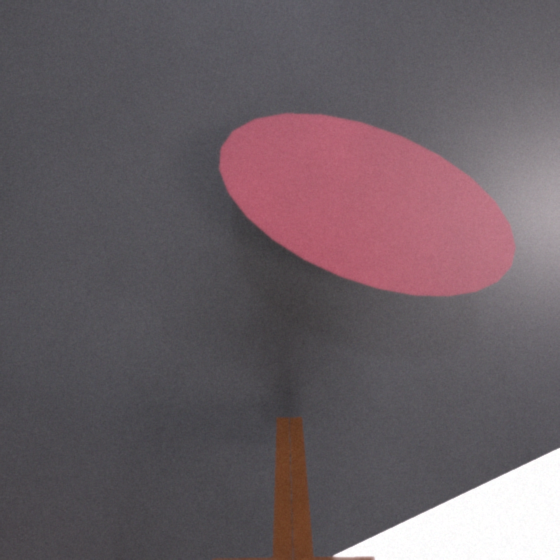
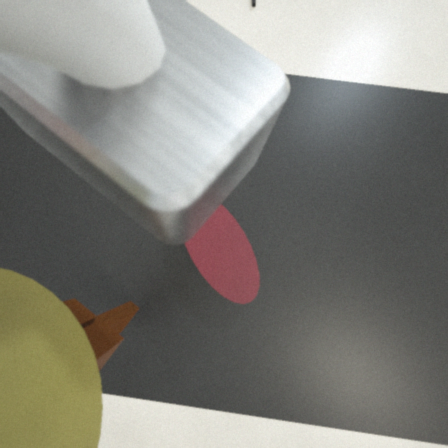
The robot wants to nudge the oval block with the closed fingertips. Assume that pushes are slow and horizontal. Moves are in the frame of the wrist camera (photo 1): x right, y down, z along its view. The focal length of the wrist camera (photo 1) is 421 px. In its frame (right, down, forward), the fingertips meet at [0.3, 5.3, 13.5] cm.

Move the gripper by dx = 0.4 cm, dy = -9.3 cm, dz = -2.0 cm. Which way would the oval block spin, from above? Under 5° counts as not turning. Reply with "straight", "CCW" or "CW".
CW

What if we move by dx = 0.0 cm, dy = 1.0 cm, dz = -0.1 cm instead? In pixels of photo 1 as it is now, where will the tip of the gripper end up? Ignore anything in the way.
[290, 477]
